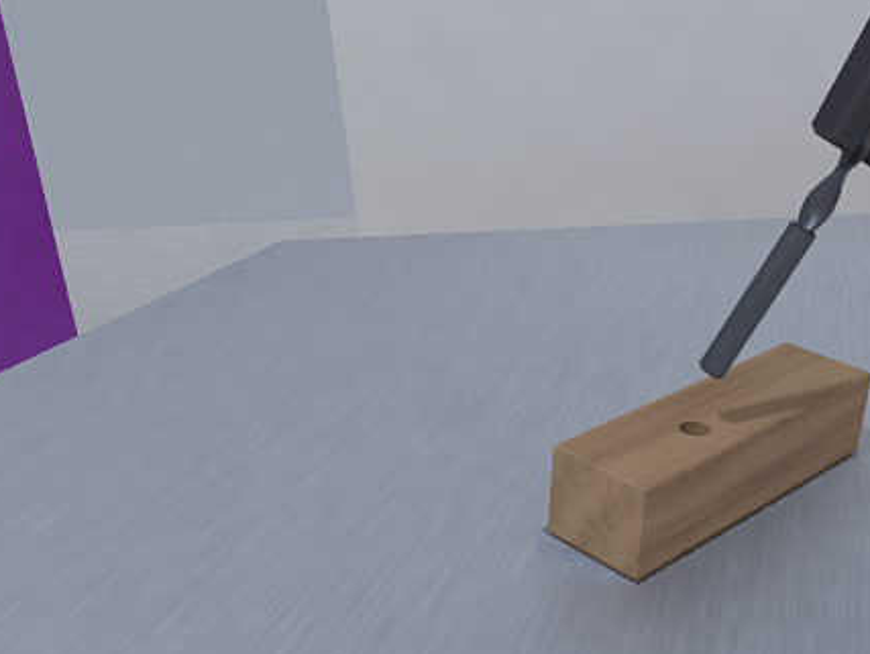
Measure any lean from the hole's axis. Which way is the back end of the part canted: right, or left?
It's canted right.
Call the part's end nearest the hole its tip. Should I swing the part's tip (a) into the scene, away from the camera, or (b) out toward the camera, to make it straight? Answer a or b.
a
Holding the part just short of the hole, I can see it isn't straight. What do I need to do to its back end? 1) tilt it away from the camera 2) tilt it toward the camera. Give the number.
2
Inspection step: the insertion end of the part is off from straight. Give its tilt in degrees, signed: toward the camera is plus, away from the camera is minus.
9°
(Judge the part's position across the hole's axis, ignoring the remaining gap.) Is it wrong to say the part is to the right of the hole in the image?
No
